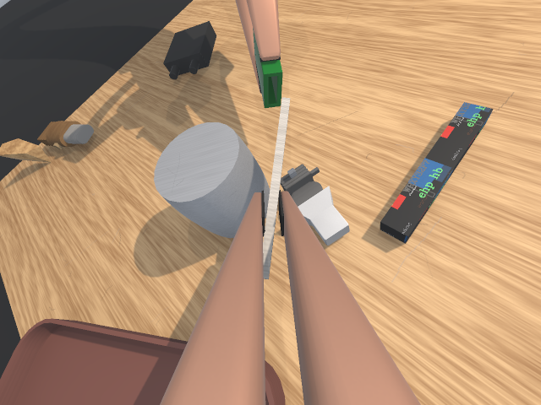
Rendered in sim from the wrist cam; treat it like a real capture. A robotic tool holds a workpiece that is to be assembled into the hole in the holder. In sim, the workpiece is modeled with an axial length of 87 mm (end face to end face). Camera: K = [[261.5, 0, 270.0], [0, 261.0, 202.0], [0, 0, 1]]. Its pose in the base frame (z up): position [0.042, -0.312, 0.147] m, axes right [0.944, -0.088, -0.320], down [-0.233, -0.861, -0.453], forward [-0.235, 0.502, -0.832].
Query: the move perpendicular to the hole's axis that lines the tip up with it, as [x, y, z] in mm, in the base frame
[-5.1, 1.0, -4.1]

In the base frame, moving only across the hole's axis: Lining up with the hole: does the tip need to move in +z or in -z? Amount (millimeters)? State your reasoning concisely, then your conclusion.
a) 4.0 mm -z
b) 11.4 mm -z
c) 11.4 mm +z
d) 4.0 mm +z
Move right ≈ -4.5 mm, along [0.99, 0.03, -0.13]
Move away from the camera ≈ 4.8 mm, along [-0.14, 0.23, -0.96]
z: -4.5 × -0.13 + 4.8 × -0.96 = -4.0 mm
=> a

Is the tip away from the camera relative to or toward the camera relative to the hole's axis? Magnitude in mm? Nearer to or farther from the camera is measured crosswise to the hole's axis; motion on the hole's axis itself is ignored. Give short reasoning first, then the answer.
Tip at [285, 110], hole at [272, 91]
Gap along the axis ≈ 17.9 mm
Pushed straight in, it lands at [279, 83]
Its miss has a component of 6.0 px toward the camera
Scale that way ≈ 1.25 px/mm
Offset = 6.0 / 1.25 = 4.8 mm
=> Toward, 4.8 mm

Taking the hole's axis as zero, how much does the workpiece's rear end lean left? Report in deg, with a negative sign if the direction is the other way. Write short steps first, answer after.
Tip at [285, 110]
50 mm back along its center line: [274, 199]
If it were straight, that would be at [303, 198]
The difference has a component of 28.9 px left
At about 2.1 px/mm, that's 28.9 / 2.1 = 13.8 mm
Its rear end leans asin(13.8 / 50) = 16° that way, so its tip points right
=> 16

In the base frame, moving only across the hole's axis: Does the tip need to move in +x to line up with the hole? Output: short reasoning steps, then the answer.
Move right ≈ -4.5 mm, along [0.99, 0.03, -0.13]
Move away from the camera ≈ 4.8 mm, along [-0.14, 0.23, -0.96]
x: -4.5 × 0.99 + 4.8 × -0.14 = -5.1 mm
=> No

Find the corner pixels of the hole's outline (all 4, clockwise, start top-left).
[268, 77], [277, 76], [276, 103], [268, 104]

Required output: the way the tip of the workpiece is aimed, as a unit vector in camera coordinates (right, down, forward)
[0.12, -0.95, 0.29]
